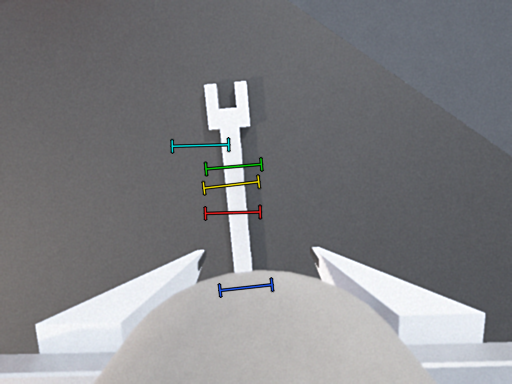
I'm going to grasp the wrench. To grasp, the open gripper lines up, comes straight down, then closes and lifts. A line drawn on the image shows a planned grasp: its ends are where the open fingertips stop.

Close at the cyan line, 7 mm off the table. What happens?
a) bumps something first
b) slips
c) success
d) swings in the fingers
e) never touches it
a
